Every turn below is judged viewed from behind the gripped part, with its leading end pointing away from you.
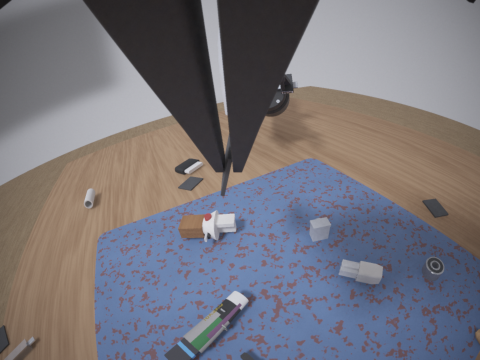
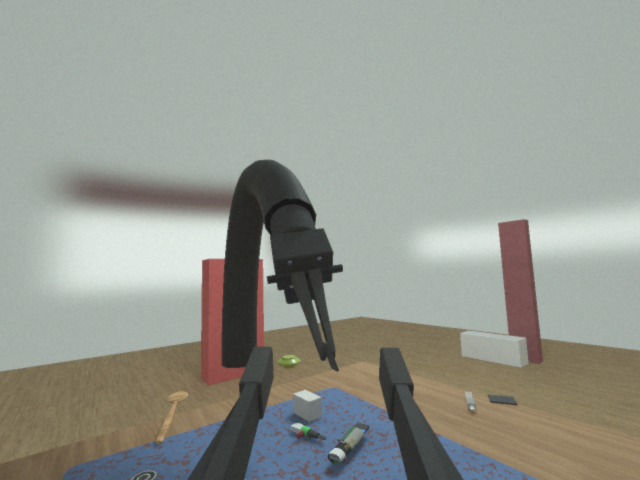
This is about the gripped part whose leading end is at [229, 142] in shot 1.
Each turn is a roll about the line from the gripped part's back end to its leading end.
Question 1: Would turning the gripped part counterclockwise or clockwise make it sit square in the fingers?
Counterclockwise
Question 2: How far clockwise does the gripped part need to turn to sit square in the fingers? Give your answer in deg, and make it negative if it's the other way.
-11
